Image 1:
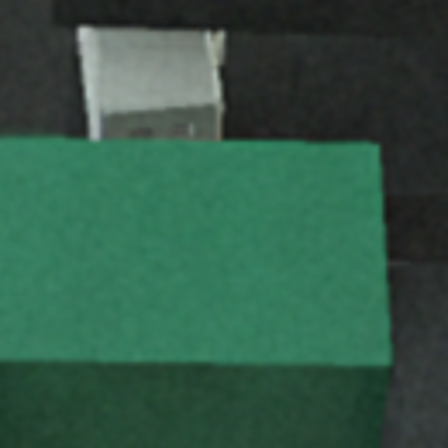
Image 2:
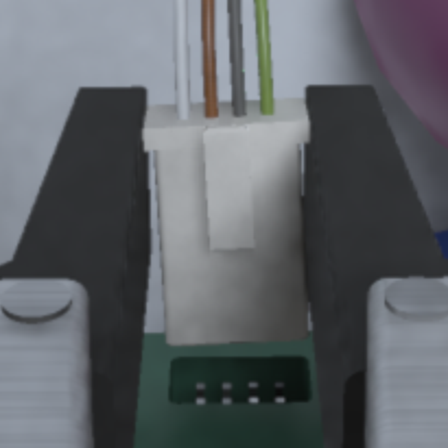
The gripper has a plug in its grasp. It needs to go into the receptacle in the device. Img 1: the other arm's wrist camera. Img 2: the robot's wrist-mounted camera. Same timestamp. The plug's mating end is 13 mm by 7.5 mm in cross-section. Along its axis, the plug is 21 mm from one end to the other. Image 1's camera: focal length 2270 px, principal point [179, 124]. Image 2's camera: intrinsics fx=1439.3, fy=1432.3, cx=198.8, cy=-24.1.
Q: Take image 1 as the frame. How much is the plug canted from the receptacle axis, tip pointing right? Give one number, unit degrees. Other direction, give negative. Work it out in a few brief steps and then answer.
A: Tip at [160, 169]
10 mm back along its center line: [143, 48]
If it were straight, that would be at [163, 51]
The difference has a component of 20.4 px left
At about 15.26 px/mm, that's 20.4 / 15.26 = 1.3 mm
Its tail end leans asin(1.3 / 10) = 7° that way, so its tip points right
Final answer: 7

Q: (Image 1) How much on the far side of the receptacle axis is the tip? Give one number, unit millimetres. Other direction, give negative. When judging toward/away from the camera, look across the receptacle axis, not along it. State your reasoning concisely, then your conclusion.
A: Image 1: tip at [160, 169], receptacle at [152, 244]
Image 2: tip at [237, 327], receptacle at [239, 379]
Let g be the gap along the axis, d the offset away from image 1's camera, and s the offset to the right in image 1
s ≈ 0.4 mm
In image 1 it looks 4.7 mm out along the axis: 0.8 g - 0.61 d = 4.7
In image 2 it looks -0.1 mm across the axis (right is positive): 1.0 d + 0.02 s = -0.1
Solving: g = 5.8 mm, d = -0.1 mm
Final answer: -0.1

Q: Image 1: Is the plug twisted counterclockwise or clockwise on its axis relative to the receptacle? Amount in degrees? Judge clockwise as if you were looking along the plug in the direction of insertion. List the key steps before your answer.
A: Across its tip, its midline runs from [101, 175] to [220, 164]
Matched to the receptacle, that would run from [101, 175] to [220, 164]
So it's rolled about 0°
Final answer: 0°

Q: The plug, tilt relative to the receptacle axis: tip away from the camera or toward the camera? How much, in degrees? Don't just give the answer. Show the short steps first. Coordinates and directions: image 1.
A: Tip at [160, 169]
10 mm back along its center line: [143, 48]
If it were straight, that would be at [163, 51]
The difference has a component of 3.7 px toward the camera
At about 10.25 px/mm, that's 3.7 / 10.25 = 0.4 mm
Its tail end leans asin(0.4 / 10) = 2° that way, so its tip points away from the camera
Final answer: away, 2°
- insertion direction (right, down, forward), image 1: [-0.01, 0.76, -0.65]
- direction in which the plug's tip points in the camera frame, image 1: [0.12, 0.78, -0.61]
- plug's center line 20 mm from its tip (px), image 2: [225, 119]
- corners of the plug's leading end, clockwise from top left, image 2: [169, 314], [305, 308], [310, 341], [165, 348]
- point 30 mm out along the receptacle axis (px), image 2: [235, 82]
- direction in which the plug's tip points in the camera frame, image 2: [0.06, 0.98, 0.17]
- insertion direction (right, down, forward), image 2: [0.02, 0.95, 0.30]
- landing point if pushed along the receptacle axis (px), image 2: [238, 381]
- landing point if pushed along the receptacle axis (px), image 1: [159, 242]

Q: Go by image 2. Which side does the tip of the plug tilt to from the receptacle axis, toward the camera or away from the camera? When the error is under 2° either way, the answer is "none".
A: toward

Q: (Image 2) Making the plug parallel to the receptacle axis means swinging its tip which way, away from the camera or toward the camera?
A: away
